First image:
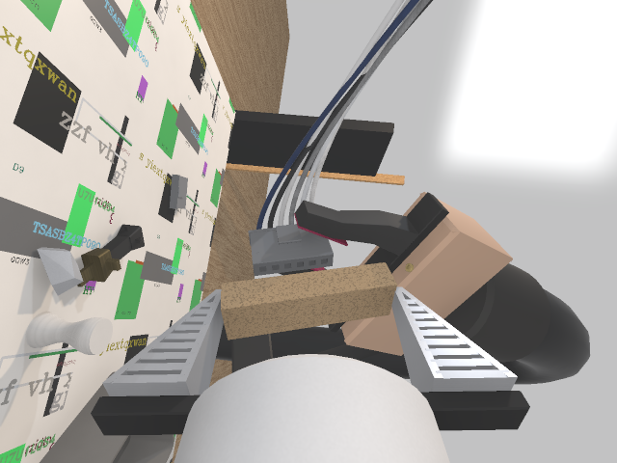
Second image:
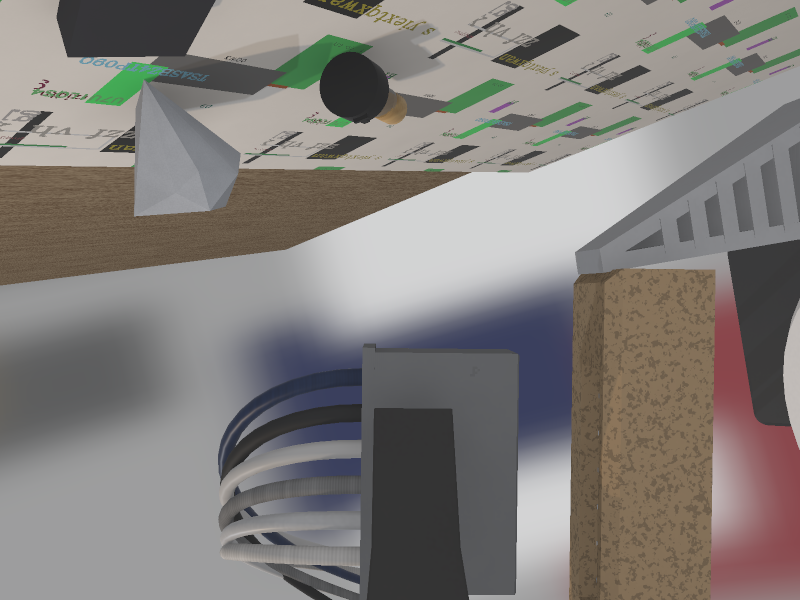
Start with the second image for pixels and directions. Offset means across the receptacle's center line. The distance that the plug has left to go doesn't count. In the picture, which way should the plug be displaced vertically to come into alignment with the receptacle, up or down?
Down

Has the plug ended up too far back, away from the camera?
Yes

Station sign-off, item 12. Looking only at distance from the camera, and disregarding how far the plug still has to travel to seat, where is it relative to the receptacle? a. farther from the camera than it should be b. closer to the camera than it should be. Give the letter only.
a
